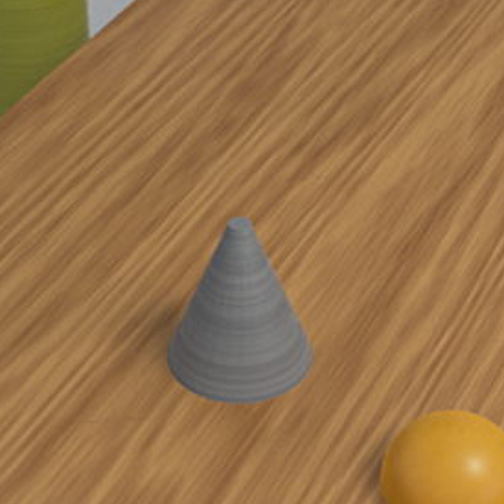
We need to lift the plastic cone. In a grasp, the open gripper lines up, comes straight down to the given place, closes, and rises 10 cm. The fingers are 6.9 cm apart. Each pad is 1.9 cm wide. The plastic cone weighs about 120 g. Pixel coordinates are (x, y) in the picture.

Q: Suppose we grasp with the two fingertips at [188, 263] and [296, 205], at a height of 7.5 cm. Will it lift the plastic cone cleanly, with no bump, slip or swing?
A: Yes
